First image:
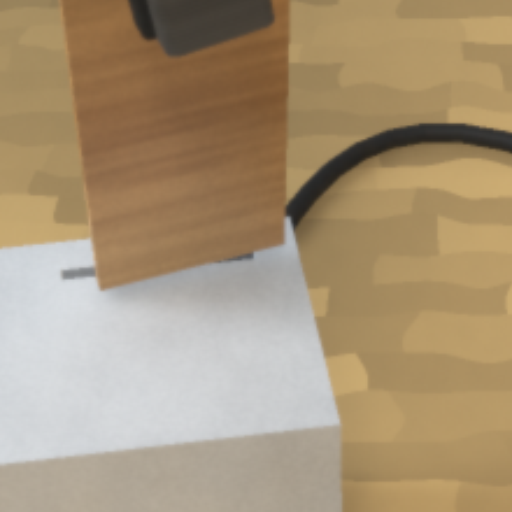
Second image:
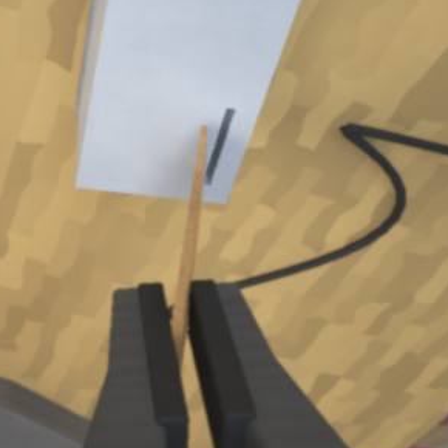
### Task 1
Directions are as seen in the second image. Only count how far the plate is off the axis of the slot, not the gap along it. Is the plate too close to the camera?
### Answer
No.

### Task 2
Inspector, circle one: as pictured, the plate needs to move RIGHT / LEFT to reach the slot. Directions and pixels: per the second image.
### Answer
Right

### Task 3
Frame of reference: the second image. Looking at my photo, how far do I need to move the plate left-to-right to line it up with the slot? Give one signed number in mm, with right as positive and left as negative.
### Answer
+5.9 mm

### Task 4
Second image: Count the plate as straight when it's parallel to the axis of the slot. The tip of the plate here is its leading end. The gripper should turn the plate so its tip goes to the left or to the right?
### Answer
So the tip goes to the left.

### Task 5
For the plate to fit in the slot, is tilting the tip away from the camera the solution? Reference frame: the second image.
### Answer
No

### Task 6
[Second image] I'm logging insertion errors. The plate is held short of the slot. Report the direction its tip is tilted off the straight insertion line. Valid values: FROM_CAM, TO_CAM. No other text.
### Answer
FROM_CAM

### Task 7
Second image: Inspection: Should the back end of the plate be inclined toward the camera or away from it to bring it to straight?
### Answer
The back end should be inclined 6° away from the camera.

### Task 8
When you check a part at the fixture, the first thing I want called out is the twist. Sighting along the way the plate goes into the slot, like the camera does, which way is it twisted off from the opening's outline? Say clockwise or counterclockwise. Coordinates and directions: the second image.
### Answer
counterclockwise
